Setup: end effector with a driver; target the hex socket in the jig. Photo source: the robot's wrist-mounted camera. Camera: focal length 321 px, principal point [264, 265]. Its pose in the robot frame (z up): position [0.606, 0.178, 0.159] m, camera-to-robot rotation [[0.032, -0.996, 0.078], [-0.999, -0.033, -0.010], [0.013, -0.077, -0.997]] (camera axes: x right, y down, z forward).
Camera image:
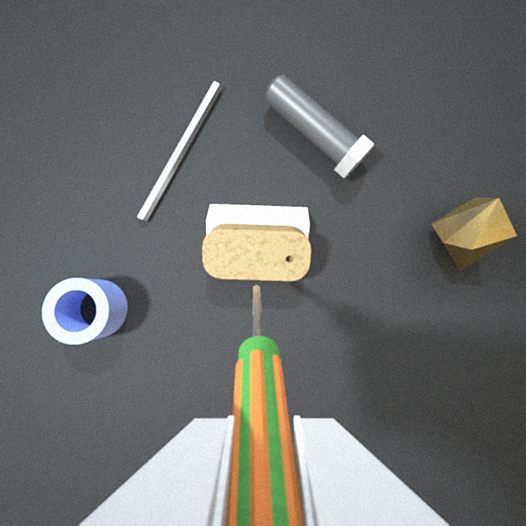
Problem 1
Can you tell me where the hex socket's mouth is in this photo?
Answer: [289, 259]
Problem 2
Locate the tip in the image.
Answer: [256, 288]
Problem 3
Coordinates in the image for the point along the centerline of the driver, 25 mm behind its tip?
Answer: [257, 321]
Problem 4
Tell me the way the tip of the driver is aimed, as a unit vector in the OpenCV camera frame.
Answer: [-0.04, -0.38, 0.92]
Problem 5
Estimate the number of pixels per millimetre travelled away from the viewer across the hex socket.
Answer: 2.2
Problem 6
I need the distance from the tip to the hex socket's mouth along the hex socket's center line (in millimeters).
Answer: 13.1 mm
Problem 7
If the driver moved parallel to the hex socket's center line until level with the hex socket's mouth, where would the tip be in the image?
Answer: [257, 277]
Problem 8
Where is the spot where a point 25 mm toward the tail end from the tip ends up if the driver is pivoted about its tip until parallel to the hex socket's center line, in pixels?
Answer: [254, 315]
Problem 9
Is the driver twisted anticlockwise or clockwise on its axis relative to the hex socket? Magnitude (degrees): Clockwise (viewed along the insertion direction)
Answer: Can't tell exactly from this view: probably between 27.0° clockwise and 7.0° anticlockwise. A closer look or another angle would help.
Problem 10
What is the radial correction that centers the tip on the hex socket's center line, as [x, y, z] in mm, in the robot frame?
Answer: [8.3, -13.9, 3.3]
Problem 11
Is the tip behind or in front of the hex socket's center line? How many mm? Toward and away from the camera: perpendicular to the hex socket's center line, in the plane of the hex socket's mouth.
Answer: behind, 7.1 mm
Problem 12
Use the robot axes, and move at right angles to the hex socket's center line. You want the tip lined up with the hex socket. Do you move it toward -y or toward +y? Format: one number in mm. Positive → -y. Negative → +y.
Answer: 13.9
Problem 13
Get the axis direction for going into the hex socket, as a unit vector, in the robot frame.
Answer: [0.36, 0.00, -0.93]
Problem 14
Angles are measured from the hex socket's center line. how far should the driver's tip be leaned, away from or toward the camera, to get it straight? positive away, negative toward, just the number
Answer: +5.6°
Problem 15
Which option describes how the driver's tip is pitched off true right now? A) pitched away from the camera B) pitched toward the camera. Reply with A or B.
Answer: B
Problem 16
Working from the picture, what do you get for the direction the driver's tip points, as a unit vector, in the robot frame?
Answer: [0.45, 0.04, -0.89]
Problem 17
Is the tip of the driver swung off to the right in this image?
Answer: No.
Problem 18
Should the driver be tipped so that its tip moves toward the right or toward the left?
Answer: Its tip should move toward the right.
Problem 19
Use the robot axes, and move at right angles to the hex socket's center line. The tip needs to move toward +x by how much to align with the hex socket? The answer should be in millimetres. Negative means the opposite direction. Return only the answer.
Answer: 8.3
